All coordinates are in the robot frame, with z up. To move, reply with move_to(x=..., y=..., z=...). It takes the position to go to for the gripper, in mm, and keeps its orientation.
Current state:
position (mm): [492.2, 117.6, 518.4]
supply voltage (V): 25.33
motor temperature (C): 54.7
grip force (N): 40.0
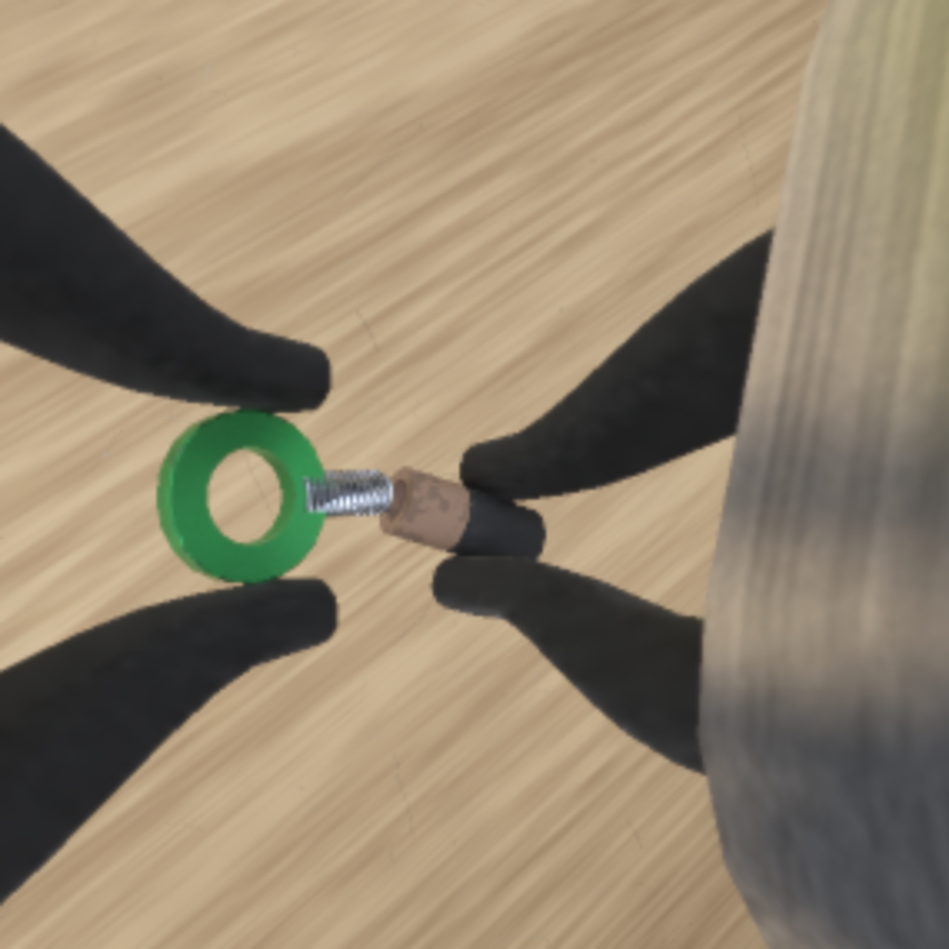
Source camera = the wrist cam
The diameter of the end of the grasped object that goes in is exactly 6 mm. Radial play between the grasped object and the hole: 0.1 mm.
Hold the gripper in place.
move_to(x=492.2, y=117.6, z=518.4)
